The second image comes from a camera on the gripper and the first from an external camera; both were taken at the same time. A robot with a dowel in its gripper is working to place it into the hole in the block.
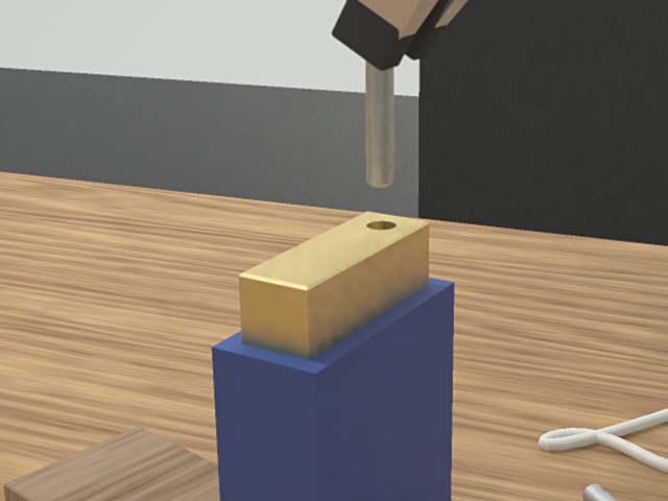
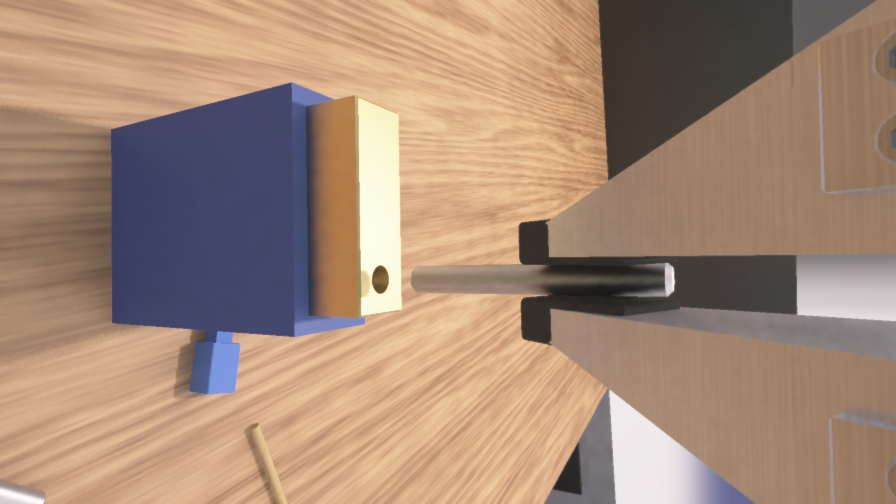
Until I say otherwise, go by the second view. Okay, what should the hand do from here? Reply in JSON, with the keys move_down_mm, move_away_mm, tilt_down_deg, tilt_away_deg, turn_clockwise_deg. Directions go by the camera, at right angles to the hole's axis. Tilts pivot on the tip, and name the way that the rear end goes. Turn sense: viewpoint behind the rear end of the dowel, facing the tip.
{"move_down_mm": 0.0, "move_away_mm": -0.4, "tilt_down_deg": 0, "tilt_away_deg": 0, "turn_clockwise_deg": 0}
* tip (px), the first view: (380, 184)
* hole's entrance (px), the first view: (381, 225)
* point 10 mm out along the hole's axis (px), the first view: (381, 191)
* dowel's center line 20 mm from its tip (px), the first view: (379, 113)
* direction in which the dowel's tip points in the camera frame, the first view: [0.01, 0.95, 0.32]
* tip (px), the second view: (415, 279)
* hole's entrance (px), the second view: (380, 279)
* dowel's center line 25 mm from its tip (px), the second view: (496, 279)
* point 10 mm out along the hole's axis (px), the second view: (409, 279)
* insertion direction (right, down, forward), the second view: [-0.87, 0.03, 0.49]
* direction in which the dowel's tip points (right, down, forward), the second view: [-0.87, 0.03, 0.49]
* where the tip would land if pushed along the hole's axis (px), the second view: (381, 279)
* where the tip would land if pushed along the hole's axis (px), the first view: (380, 225)
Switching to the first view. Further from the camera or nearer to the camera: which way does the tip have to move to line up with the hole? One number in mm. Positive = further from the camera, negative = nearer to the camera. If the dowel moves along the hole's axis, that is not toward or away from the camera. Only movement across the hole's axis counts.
-0.2
